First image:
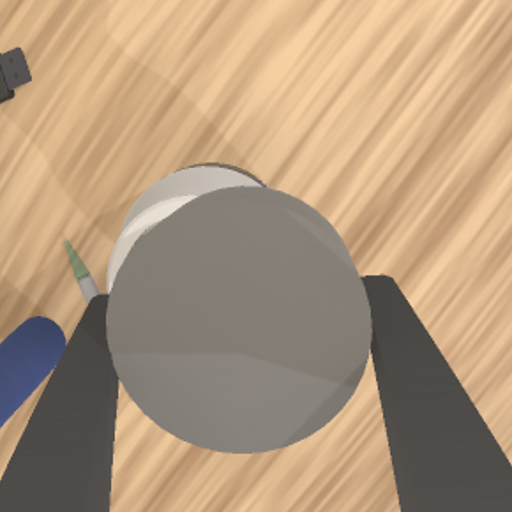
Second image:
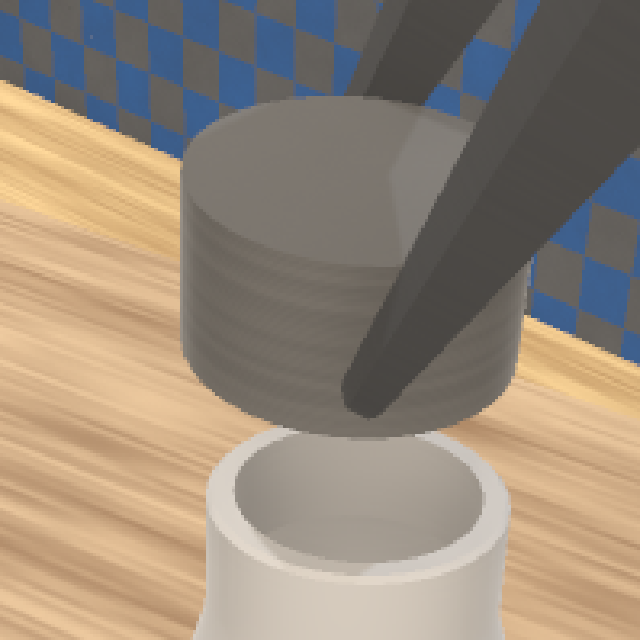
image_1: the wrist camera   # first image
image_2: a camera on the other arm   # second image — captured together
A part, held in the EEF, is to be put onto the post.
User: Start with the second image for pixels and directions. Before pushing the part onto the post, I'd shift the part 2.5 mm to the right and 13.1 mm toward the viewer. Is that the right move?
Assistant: Not yet. Swing the part's tail end 3° away from the viewer, pivoting on its leading end. Then make that move, and guide it straight on.
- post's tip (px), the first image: x=194, y=286
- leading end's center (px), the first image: x=246, y=297
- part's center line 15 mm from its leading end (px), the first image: x=241, y=316
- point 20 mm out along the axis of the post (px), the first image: x=186, y=306
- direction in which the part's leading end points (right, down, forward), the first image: [0.00, -0.27, 0.96]
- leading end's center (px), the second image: x=350, y=343
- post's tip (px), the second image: x=359, y=491
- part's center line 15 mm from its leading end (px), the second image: x=356, y=253
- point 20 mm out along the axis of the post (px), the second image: x=365, y=372
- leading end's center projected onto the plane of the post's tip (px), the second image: x=345, y=444
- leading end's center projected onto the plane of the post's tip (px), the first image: x=247, y=280
